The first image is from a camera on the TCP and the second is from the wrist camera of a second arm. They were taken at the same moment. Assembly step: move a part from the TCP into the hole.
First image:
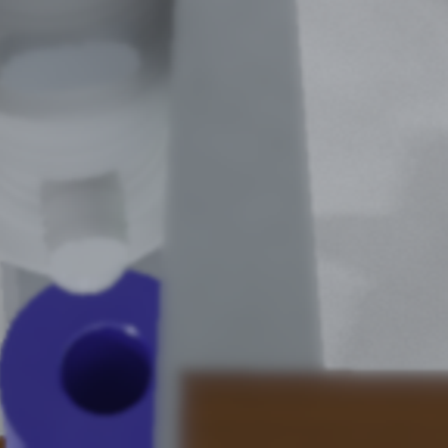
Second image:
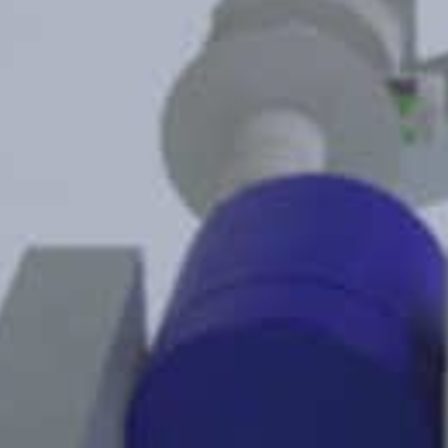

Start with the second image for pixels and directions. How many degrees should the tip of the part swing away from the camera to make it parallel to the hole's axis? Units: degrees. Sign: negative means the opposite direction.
-1

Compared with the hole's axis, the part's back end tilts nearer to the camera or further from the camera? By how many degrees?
Nearer, 1°

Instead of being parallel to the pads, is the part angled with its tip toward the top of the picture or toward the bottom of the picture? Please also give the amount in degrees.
Down, 1°

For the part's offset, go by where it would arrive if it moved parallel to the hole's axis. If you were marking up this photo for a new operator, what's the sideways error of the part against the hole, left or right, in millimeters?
Left, 5.7 mm

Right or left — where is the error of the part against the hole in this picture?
Left

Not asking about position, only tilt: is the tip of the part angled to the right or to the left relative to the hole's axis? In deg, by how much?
Right, 1°

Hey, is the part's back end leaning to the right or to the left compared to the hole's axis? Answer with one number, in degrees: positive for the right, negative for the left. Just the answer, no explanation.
-1
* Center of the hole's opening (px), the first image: [106, 368]
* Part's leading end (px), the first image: [86, 256]
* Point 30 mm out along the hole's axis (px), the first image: [97, 216]
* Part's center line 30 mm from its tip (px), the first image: [68, 78]
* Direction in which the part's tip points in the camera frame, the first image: [-0.01, 0.67, 0.74]
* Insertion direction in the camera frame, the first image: [-0.03, 0.66, 0.75]
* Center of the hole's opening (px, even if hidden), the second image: [317, 302]
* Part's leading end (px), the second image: [260, 223]
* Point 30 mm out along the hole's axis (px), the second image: [351, 150]
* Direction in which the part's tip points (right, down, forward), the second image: [-0.03, 0.36, -0.93]
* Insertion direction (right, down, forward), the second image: [-0.04, 0.35, -0.94]
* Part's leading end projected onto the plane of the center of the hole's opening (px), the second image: [240, 288]
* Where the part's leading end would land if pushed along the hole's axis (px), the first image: [90, 314]
